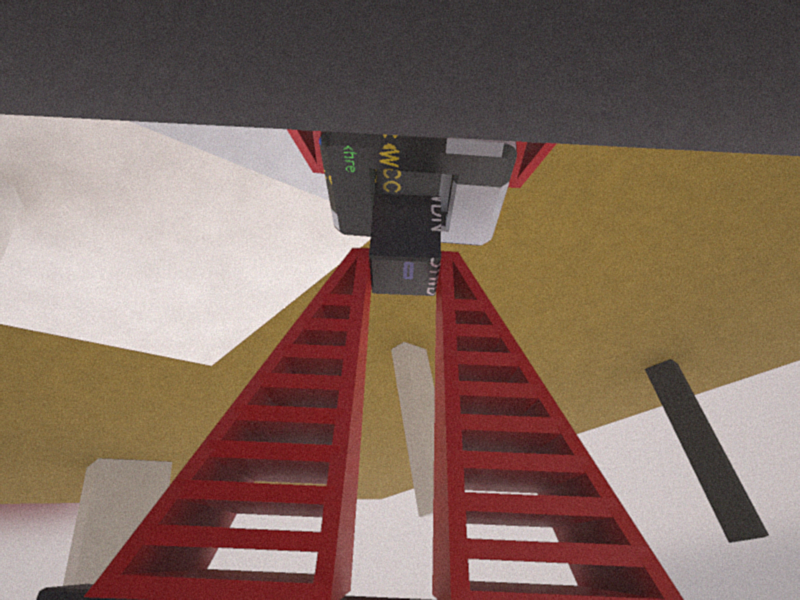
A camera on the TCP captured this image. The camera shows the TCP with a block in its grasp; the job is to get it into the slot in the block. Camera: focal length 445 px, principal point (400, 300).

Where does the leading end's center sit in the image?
(406, 214)
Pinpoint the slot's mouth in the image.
(412, 202)
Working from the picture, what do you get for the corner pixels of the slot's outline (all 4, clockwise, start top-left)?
(373, 172), (453, 177), (445, 229), (376, 223)
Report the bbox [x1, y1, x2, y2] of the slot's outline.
[373, 172, 453, 229]
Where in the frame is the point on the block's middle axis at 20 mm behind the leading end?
(404, 276)
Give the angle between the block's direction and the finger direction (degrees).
0°
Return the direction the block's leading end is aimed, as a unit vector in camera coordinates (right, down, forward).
[0.04, -0.87, 0.50]
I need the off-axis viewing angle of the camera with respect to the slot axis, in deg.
48°
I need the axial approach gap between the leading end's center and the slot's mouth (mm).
6.2 mm
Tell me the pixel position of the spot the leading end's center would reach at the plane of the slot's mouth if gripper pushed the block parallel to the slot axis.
(408, 197)
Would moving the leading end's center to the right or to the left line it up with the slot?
right
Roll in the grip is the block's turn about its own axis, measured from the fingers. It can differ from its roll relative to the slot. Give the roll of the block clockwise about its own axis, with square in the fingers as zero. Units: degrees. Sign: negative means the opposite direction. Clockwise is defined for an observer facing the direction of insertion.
0
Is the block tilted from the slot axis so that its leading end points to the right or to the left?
left
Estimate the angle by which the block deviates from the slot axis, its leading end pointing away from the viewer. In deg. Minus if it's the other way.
0
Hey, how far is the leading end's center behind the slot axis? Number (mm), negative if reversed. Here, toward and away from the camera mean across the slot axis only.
-1.8
